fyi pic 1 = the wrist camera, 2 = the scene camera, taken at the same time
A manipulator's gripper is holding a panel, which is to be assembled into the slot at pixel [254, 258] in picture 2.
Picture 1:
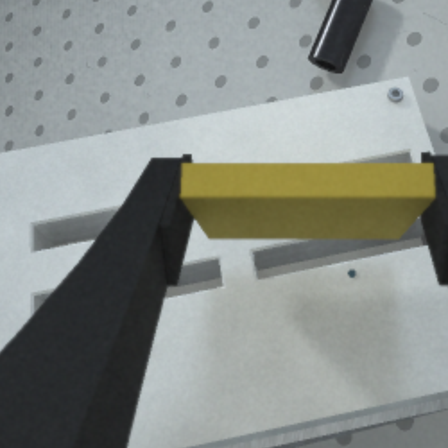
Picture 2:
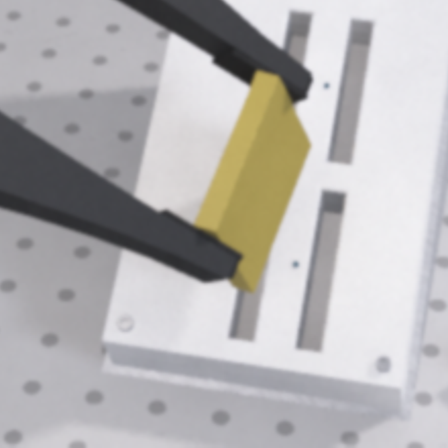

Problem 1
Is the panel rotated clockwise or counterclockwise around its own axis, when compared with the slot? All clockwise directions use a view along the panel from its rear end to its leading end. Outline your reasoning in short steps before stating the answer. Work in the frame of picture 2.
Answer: Across its leading end, its midline runs from x=243, y=290 to x=302, y=142
Matched to the slot, that would run from x=259, y=294 to x=287, y=139
So it's rolled about 11° clockwise
Final answer: Clockwise

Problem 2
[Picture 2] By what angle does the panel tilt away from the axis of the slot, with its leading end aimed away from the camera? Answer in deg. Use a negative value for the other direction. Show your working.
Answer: Leading end at x=273, y=215
30 mm back along its center line: x=248, y=170
If it were straight, that would be at x=266, y=172
The difference has a component of 5.9 px away from the camera
At about 3.47 px/mm, that's 5.9 / 3.47 = 1.7 mm
Its rear end leans asin(1.7 / 30) = 3° that way, so its leading end points toward the camera
Final answer: -3

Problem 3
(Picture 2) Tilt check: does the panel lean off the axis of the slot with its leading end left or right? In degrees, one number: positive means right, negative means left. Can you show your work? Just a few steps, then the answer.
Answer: Leading end at x=273, y=215
30 mm back along its center line: x=248, y=170
If it were straight, that would be at x=266, y=172
The difference has a component of 16.6 px left
At about 3.69 px/mm, that's 16.6 / 3.69 = 4.5 mm
Its rear end leans asin(4.5 / 30) = 9° that way, so its leading end points right
Final answer: 9

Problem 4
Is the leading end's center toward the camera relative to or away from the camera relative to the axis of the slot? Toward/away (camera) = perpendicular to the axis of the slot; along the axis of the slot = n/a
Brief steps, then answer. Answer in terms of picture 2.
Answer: Picture 2: leading end at x=273, y=215, slot at x=254, y=258
Picture 1: leading end at x=303, y=225, slot at x=345, y=246
Let g be the gap along the axis, d the offset away from picture 2's camera, and s the offset to the right in picture 2
s ≈ 7.4 mm
In picture 2 it looks 10.5 mm out along the axis: 0.36 g + 0.93 d - 0.02 s = 10.5
In picture 1 it looks 3.6 mm out along the axis: 0.31 g - 0.62 d + 0.72 s = 3.6
Solving: g = 9.8 mm, d = 7.7 mm
Final answer: Away

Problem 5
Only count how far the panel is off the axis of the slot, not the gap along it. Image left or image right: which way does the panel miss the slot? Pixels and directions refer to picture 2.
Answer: Image right
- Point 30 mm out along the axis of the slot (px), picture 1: x=351, y=202
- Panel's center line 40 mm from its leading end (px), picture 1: x=307, y=184
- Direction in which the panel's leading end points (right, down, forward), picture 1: [0.00, 0.33, 0.94]
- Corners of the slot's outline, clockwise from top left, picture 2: x=256, y=179, x=281, y=183, x=253, y=341, x=226, y=337
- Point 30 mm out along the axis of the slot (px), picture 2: x=246, y=218
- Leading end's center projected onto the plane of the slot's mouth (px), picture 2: x=275, y=228
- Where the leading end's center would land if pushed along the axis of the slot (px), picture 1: x=304, y=238
